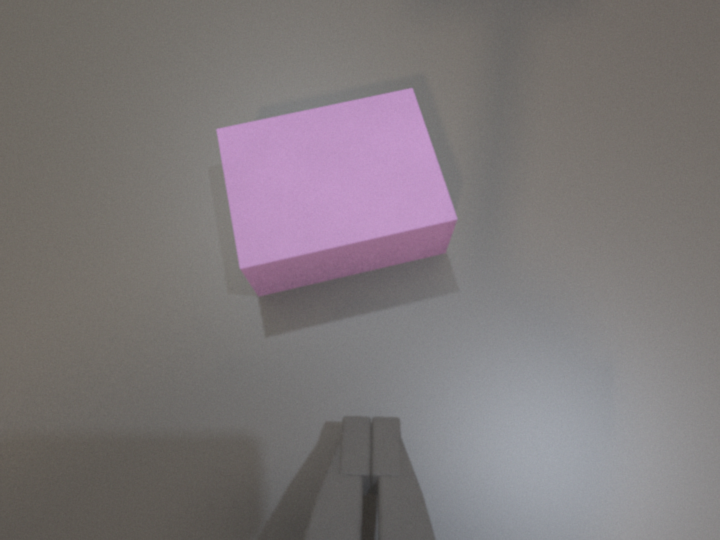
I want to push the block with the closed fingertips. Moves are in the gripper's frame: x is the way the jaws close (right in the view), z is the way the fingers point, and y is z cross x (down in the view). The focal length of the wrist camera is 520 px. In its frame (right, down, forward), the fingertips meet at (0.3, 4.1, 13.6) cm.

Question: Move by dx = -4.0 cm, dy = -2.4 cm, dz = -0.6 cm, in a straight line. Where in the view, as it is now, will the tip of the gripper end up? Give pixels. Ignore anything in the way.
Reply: (199, 365)

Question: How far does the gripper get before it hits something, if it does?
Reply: All the way
